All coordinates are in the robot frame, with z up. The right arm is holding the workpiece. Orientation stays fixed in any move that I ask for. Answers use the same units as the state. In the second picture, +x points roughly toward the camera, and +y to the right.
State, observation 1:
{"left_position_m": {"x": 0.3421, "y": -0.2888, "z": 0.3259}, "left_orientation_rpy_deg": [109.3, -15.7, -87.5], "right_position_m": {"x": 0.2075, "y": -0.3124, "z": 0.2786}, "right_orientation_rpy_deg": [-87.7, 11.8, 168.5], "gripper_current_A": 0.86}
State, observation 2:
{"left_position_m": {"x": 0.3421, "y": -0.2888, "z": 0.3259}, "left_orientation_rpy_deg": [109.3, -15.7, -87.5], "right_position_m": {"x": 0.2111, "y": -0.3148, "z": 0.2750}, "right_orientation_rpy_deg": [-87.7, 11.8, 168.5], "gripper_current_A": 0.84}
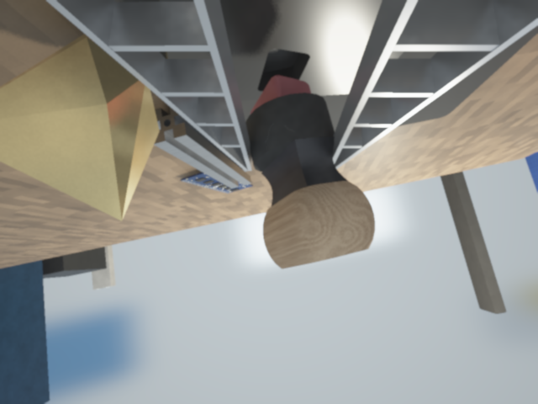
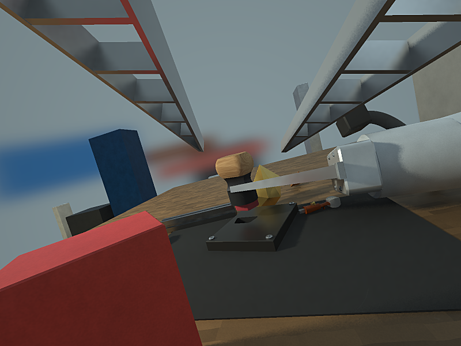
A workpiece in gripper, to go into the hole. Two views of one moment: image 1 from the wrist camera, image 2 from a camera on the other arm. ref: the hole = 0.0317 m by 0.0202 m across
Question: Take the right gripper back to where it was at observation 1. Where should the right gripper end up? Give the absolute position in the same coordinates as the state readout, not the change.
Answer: {"x": 0.2075, "y": -0.3124, "z": 0.2786}
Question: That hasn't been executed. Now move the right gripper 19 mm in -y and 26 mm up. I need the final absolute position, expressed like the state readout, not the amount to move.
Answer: {"x": 0.2111, "y": -0.3338, "z": 0.3010}
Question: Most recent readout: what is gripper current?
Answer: 0.84 A
